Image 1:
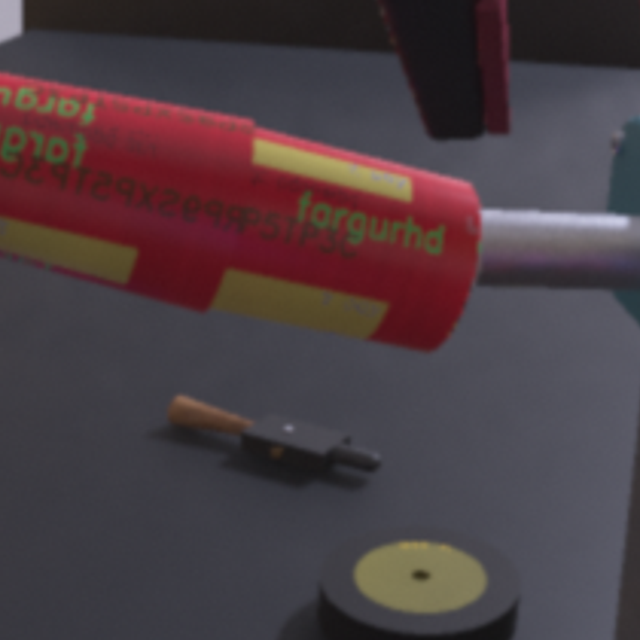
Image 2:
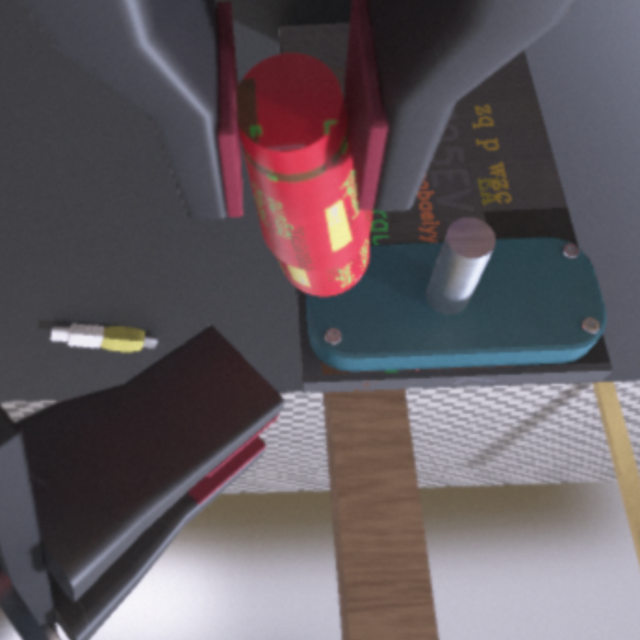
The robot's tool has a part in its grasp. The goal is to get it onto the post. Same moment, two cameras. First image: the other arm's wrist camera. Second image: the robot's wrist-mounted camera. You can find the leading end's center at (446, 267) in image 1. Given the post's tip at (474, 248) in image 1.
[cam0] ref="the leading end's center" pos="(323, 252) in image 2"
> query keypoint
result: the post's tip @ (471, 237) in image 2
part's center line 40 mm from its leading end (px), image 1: (61, 178)
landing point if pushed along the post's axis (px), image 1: (529, 270)
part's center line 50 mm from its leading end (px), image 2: (302, 163)
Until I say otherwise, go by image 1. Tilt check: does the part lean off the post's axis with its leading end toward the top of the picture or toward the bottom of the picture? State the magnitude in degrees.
down, 11°
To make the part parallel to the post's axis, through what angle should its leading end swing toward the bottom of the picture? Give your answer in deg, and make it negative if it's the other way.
-11
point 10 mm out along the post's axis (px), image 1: (401, 245)
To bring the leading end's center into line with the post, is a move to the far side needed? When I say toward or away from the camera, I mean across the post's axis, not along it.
yes
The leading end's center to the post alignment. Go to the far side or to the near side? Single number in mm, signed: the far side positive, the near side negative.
34
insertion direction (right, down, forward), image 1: [0.98, 0.05, 0.19]
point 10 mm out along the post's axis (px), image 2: (480, 214)
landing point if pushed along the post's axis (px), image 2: (322, 272)
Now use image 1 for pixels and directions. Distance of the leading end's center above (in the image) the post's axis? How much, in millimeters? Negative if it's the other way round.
-2
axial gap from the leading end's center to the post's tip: 9 mm
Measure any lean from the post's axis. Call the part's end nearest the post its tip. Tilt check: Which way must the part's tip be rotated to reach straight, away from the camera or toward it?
The tip must be rotated 10° toward the camera.
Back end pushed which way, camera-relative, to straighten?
Away from the camera.
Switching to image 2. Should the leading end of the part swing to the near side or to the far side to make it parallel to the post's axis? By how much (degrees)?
near side, 15°
